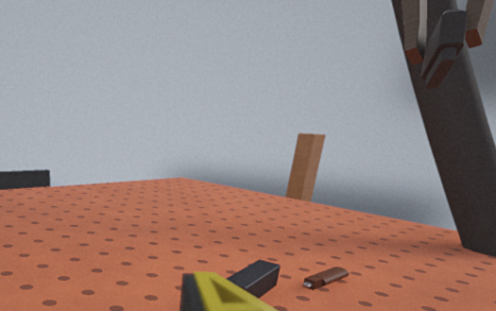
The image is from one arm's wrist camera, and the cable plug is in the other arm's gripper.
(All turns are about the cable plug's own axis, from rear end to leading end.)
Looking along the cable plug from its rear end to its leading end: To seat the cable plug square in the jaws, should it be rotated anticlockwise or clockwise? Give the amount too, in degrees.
clockwise, 28°

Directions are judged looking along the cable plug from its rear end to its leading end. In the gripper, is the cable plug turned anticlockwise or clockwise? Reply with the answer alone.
anticlockwise

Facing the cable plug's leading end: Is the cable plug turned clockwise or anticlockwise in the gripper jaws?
clockwise
